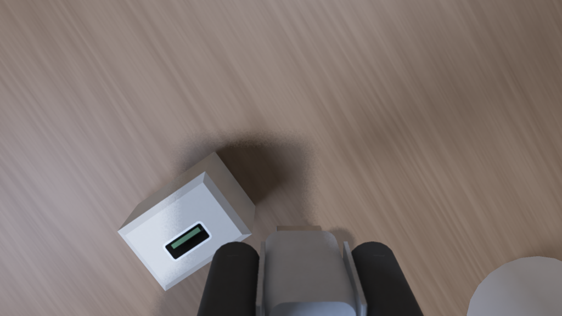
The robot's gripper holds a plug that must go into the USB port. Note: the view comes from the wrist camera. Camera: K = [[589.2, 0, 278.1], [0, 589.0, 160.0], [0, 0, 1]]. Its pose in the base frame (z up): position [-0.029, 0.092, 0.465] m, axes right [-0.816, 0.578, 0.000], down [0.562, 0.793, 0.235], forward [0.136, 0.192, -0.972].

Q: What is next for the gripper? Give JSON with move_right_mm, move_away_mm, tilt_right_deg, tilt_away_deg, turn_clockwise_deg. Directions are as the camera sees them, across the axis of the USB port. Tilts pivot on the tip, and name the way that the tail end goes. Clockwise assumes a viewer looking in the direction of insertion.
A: {"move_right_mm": -29.9, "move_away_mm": 11.1, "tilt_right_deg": -1, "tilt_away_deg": 1, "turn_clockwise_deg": -35}

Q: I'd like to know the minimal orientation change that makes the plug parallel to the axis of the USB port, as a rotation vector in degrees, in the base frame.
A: [0, 2, 0]

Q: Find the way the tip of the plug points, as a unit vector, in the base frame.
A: [0.03, 0.01, -1.00]

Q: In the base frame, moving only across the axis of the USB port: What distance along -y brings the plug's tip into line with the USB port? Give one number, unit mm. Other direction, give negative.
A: 13.4

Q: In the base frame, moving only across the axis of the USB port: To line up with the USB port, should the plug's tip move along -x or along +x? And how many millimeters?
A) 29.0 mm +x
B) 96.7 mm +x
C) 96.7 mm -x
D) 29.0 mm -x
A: A
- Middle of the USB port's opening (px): x=187, y=241
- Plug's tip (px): x=298, y=233
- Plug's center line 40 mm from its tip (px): x=308, y=299
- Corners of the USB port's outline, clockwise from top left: x=164, y=246, x=199, y=222, x=210, y=236, x=175, y=260
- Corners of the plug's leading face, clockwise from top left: x=276, y=225, x=320, y=225, x=320, y=241, x=276, y=241
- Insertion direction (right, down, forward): [0.00, -0.24, 0.97]
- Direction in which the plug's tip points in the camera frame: [-0.02, -0.21, 0.98]

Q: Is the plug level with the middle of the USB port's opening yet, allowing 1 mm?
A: No
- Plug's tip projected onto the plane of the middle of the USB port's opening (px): x=297, y=222
